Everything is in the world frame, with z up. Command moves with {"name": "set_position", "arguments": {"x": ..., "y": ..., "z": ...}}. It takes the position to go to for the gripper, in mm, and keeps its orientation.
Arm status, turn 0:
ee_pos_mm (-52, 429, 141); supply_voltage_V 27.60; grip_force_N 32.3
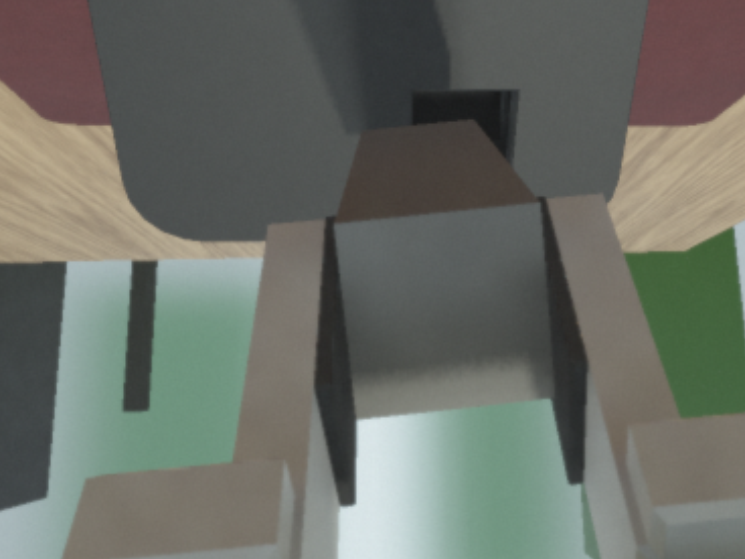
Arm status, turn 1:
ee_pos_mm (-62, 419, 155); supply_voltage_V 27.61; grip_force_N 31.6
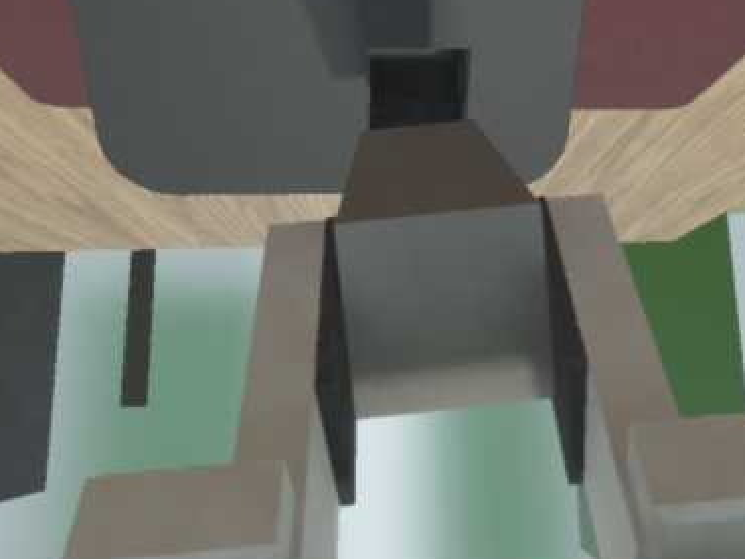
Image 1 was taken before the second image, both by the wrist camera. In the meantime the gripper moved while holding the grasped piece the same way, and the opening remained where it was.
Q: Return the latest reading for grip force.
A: 31.6 N
